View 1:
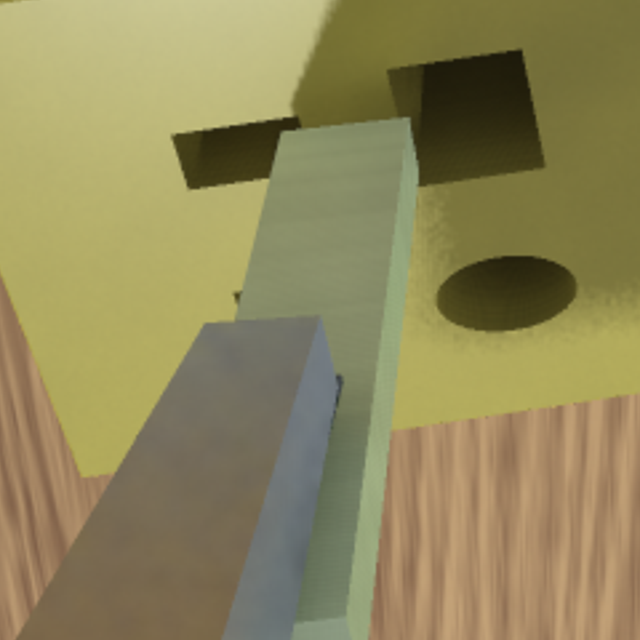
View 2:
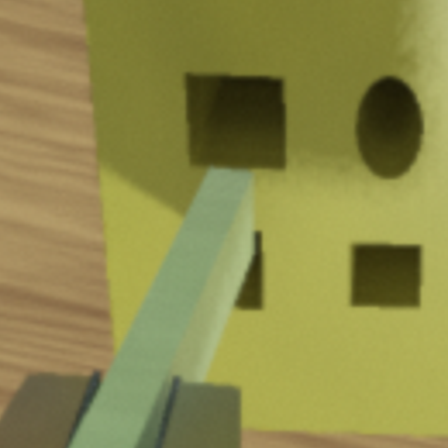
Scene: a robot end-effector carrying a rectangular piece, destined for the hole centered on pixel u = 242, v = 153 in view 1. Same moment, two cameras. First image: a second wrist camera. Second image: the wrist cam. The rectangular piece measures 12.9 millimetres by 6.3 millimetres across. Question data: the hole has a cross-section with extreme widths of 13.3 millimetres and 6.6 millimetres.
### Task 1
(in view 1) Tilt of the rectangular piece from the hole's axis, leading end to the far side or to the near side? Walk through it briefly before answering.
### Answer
Leading end at (350, 152)
30 mm back along its center line: (325, 295)
If it were straight, that would be at (330, 312)
The difference has a component of 15.5 px to the near side
At about 9.29 px/mm, that's 15.5 / 9.29 = 1.7 mm
Its rear end leans asin(1.7 / 30) = 3° that way, so its leading end points to the far side
=> Far side
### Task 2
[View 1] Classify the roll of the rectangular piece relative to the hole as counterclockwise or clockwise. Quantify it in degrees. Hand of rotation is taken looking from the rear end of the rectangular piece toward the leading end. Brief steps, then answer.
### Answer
Across its leading end, its midline runs from (287, 159) to (413, 145)
Matched to the hole, that would run from (288, 161) to (413, 143)
So it's rolled about 2° clockwise
=> 2° clockwise
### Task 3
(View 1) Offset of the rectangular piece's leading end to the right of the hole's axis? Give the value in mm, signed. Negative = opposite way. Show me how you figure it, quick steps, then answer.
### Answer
Leading end at (350, 152), hole at (242, 153)
Gap along the axis ≈ 4.3 mm
Pushed straight in, it lands at (353, 132)
Its miss has a component of 105.4 px right
Scale that way ≈ 9.89 px/mm
Offset = 105.4 / 9.89 = 10.7 mm
=> 10.7
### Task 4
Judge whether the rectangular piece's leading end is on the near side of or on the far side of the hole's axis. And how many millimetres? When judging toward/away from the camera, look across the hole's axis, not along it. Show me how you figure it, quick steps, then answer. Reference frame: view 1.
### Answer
View 1: leading end at (350, 152), hole at (242, 153)
View 2: leading end at (231, 211), hole at (241, 270)
Let g be the gap along the axis, d the offset away from view 1's camera, and s the offset to the right in view 1
s ≈ 10.7 mm
In view 1 it looks -2.6 mm out along the axis: 0.49 g + 0.87 d - 0.04 s = -2.6
In view 2 it looks -3.4 mm across the axis (right is positive): 0.99 d + 0.14 s = -3.4
Solving: g = 4.4 mm, d = -4.9 mm
=> 4.9 mm to the near side
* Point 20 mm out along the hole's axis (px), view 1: (221, 253)
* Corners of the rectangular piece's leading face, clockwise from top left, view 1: (281, 131), (408, 117), (419, 172), (294, 186)
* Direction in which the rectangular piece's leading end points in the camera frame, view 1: [-0.09, -0.54, 0.84]
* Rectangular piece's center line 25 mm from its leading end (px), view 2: (197, 290)
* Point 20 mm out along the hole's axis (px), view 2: (224, 335)
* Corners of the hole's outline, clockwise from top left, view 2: (217, 229), (262, 231), (264, 310), (220, 308)
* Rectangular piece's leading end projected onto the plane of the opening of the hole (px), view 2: (235, 199)
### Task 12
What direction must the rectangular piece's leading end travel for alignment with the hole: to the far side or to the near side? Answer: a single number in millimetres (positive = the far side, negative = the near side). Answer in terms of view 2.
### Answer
11.2
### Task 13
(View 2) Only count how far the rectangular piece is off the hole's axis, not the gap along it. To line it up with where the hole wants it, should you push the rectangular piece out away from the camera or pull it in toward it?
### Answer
Push out
